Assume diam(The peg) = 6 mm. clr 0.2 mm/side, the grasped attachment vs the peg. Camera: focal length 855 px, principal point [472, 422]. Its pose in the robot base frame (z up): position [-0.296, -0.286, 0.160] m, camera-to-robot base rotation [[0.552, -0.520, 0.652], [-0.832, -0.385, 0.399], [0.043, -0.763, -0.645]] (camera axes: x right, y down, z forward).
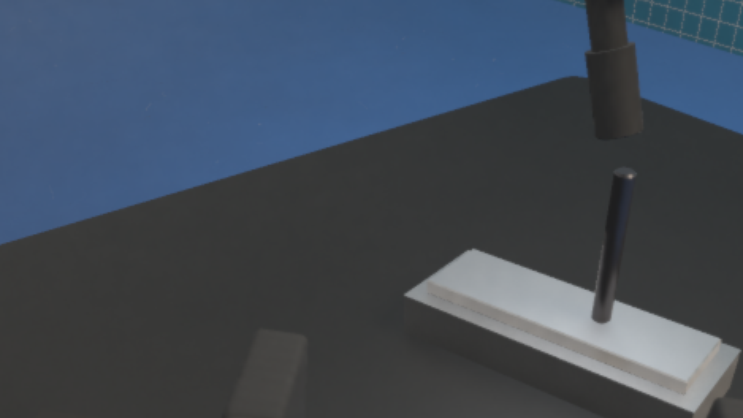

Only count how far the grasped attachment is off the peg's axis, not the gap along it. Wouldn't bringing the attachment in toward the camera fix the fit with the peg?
No

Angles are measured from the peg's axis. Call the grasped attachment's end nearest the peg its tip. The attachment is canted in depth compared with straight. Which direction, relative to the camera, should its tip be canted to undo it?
Away from the camera

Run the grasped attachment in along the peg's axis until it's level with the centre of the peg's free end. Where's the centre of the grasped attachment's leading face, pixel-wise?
[611, 182]

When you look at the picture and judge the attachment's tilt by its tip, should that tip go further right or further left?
The tip should go further left.

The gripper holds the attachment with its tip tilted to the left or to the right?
The tip is tilted to the right.

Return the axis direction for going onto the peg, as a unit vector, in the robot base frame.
[0.00, 0.00, -1.00]

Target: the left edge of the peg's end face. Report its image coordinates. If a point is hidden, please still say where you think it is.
[616, 169]

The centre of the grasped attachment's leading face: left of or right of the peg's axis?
left

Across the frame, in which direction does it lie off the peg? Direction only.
left

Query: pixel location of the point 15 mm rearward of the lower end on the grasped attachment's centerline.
[612, 70]

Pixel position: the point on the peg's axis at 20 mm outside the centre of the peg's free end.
[638, 95]

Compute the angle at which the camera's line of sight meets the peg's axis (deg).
67

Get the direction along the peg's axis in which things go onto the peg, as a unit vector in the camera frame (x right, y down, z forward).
[-0.04, 0.76, 0.65]

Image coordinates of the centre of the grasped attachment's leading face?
[619, 133]

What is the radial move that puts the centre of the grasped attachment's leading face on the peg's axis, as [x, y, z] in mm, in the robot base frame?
[9.2, 0.4, 0.0]

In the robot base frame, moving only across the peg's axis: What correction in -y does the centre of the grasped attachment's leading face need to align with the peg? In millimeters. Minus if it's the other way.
-0.4

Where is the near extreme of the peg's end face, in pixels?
[625, 174]

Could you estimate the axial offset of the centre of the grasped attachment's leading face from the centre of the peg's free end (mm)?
13.1

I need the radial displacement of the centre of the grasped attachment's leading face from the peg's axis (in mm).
9.2
